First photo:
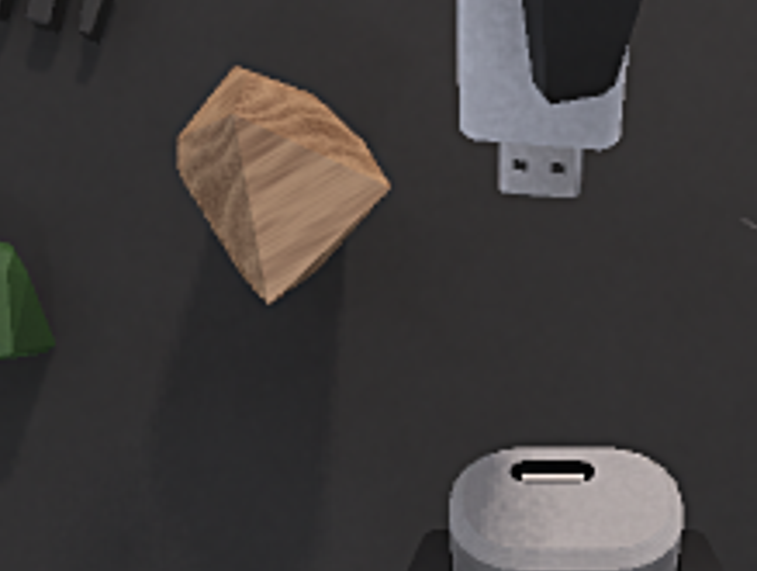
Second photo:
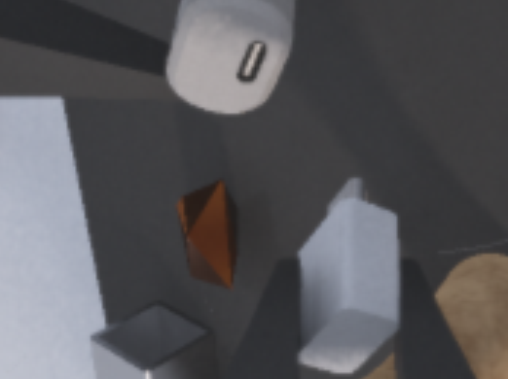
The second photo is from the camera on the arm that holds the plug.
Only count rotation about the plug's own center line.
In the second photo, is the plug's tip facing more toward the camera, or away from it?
away
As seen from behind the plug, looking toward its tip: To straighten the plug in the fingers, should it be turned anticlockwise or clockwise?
anticlockwise
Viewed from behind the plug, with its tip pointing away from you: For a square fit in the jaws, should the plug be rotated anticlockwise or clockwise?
anticlockwise
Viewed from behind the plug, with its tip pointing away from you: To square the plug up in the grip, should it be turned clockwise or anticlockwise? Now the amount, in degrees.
26 deg anticlockwise
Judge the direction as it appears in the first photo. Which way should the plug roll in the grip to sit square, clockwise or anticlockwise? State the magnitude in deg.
26 deg anticlockwise
